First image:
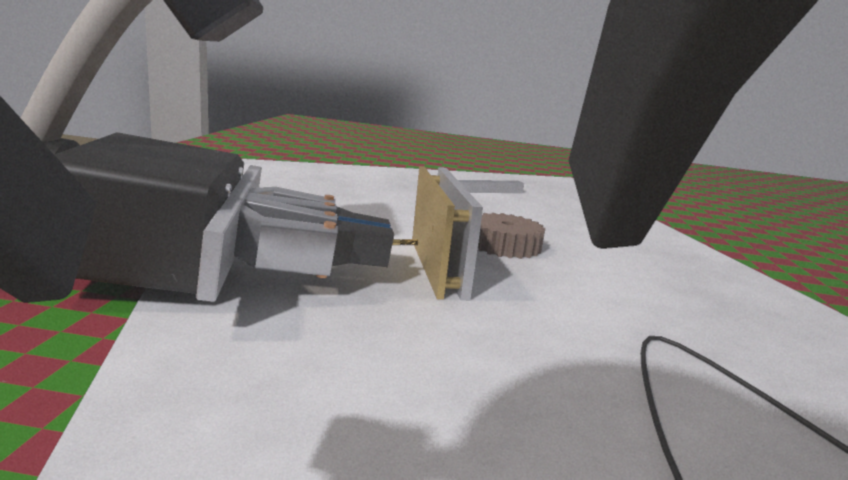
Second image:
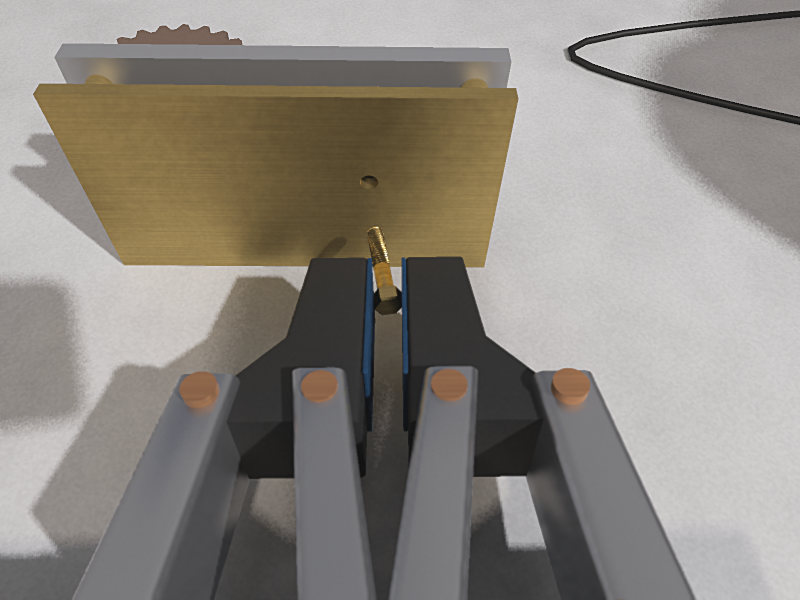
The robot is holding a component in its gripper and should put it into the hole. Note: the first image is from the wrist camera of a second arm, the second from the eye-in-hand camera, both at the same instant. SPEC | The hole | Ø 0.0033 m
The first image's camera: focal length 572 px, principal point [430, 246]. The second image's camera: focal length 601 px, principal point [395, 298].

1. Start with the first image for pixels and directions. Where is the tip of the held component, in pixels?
[417, 242]

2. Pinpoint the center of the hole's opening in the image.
[432, 229]

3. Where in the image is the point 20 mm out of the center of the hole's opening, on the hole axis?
[388, 226]

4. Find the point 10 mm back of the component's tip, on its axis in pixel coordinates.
[395, 242]

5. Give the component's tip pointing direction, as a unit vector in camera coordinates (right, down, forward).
[0.94, -0.01, 0.34]

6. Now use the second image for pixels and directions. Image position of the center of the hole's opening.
[369, 182]

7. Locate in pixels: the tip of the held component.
[374, 232]

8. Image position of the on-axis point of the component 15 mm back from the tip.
[387, 297]

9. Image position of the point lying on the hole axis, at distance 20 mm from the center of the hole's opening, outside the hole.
[366, 267]

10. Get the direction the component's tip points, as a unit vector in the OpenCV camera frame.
[-0.16, -0.78, 0.60]

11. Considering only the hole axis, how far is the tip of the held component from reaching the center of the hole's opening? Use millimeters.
6.4 mm

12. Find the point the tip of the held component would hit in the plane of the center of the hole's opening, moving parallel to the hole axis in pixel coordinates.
[375, 207]

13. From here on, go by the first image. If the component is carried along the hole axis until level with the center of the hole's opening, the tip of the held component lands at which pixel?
[431, 242]

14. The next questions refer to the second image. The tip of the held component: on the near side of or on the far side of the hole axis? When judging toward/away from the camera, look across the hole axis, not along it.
Far side

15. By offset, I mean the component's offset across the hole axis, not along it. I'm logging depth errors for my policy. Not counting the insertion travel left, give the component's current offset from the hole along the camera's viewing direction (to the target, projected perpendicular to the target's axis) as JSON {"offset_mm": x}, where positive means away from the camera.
{"offset_mm": 6.1}

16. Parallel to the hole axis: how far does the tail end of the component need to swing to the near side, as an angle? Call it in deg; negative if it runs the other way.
-1

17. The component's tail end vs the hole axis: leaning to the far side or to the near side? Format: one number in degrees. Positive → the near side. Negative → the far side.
+1

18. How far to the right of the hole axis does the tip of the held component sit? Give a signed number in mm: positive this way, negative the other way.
+1.3

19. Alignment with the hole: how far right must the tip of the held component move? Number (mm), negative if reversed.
-1.3

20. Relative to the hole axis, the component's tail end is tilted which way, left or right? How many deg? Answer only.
Right, 9 degrees

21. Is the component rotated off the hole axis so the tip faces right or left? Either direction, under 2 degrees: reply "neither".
Left

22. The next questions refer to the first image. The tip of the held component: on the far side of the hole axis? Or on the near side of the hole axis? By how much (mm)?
Far side, 0.9 mm

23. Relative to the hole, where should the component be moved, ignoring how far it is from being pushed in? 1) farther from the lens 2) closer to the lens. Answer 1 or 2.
2
